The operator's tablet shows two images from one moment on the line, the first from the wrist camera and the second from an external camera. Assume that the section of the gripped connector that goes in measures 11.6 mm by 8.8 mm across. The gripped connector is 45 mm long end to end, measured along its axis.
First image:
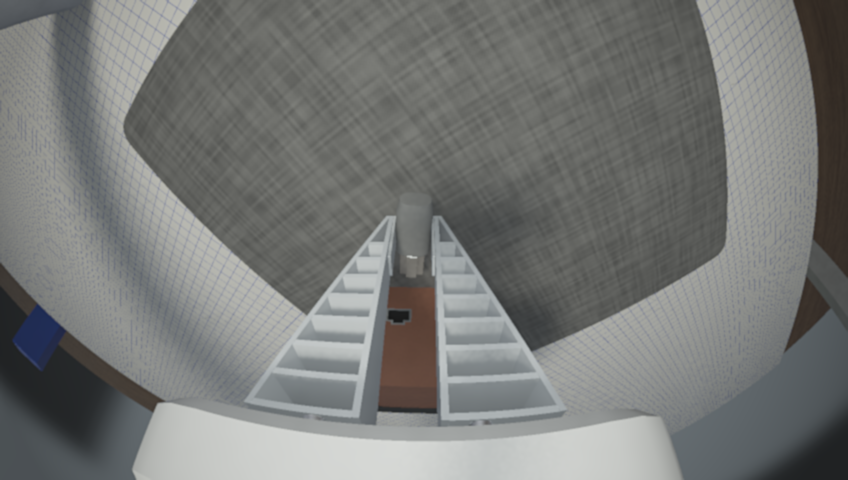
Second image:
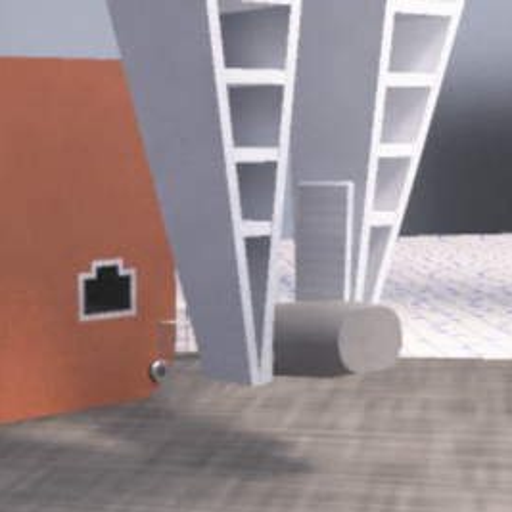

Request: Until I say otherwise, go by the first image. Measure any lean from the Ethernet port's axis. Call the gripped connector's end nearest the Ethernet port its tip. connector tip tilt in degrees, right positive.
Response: -2
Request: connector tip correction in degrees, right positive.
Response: 2
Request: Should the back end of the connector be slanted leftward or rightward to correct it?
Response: It should be slanted leftward.
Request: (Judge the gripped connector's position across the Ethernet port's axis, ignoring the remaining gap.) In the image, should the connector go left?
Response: Yes
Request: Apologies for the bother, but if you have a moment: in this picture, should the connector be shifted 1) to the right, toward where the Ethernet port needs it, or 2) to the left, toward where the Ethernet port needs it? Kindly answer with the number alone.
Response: 2
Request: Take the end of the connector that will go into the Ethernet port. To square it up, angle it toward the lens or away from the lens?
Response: Toward the lens
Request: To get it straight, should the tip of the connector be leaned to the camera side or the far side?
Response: Lean it 6° to the camera side.
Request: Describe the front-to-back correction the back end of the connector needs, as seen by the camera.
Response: Leaning away from the camera
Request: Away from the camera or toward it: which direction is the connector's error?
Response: Away from the camera.
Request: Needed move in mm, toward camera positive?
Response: 5 mm
